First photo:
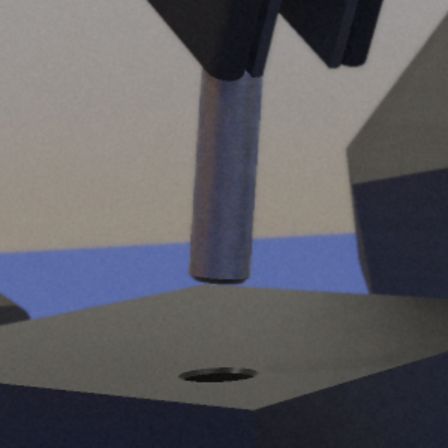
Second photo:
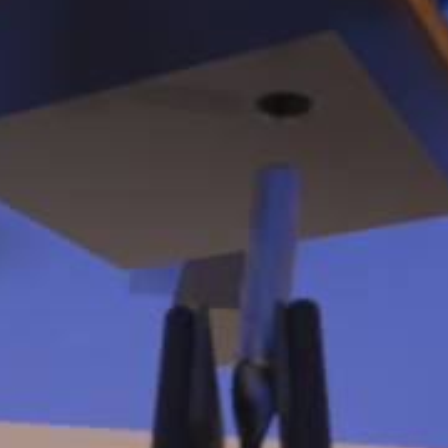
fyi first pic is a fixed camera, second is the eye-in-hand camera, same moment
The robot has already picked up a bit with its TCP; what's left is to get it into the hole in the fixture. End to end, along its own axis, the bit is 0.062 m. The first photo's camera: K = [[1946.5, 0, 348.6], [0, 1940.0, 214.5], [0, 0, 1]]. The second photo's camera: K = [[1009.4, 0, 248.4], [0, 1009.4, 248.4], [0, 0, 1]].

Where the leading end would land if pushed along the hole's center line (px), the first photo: [222, 373]
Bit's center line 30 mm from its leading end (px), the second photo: [256, 388]
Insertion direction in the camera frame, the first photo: [0.03, 0.99, 0.10]
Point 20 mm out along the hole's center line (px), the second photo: [283, 242]
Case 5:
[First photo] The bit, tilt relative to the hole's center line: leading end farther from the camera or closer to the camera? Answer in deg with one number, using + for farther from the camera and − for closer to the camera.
1
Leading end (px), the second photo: [278, 173]
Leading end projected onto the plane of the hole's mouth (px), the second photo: [278, 109]
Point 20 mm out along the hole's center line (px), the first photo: [211, 184]
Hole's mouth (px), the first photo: [218, 374]
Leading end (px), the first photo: [218, 280]
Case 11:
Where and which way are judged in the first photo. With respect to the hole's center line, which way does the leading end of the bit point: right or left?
Left
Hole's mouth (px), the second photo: [283, 107]
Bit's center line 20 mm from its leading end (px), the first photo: [231, 89]
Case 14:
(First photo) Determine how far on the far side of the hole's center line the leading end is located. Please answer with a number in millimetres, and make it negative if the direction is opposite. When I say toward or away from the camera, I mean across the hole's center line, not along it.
0.8
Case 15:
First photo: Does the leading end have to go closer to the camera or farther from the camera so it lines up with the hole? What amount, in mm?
Closer, 0.8 mm
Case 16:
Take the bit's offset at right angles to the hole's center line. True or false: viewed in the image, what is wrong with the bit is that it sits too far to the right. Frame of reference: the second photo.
False
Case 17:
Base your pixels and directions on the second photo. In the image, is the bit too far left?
Yes
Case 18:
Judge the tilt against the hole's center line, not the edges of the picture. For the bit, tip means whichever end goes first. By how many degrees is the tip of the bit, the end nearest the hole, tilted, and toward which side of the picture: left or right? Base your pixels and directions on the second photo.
5° to the right
